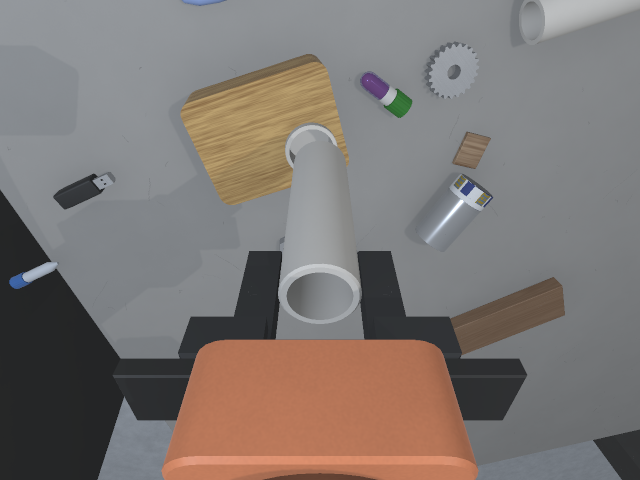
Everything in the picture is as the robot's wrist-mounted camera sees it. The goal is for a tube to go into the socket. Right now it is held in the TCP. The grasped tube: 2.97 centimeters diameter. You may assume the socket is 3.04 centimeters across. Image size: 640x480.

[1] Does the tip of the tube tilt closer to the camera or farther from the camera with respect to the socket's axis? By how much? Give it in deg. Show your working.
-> Tip at (320, 165)
50 mm back along its center line: (320, 213)
If it were straight, that would be at (334, 208)
The difference has a component of 1.2 px farther from the camera
At about 1.86 px/mm, that's 1.2 / 1.86 = 0.6 mm
Its rear end leans asin(0.6 / 50) = 1° that way, so its tip points closer to the camera
Answer: closer, 1°
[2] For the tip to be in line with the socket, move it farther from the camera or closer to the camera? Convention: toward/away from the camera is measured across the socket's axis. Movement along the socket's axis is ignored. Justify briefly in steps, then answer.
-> Tip at (320, 165), socket at (311, 151)
Gap along the axis ≈ 44.6 mm
Pushed straight in, it lands at (311, 139)
Its miss has a component of 11.7 px closer to the camera
Scale that way ≈ 1.43 px/mm
Offset = 11.7 / 1.43 = 8.2 mm
Answer: farther
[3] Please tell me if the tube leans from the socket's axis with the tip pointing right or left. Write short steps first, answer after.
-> Tip at (320, 165)
50 mm back along its center line: (320, 213)
If it were straight, that would be at (334, 208)
The difference has a component of 15.5 px left
At about 2.16 px/mm, that's 15.5 / 2.16 = 7.2 mm
Its rear end leans asin(7.2 / 50) = 8° that way, so its tip points right
Answer: right
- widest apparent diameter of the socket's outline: 45 px
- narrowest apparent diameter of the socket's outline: 42 px
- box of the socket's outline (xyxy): [289, 129, 333, 172]
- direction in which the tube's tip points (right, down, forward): [0.00, -0.60, 0.80]
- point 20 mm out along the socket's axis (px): (315, 162)
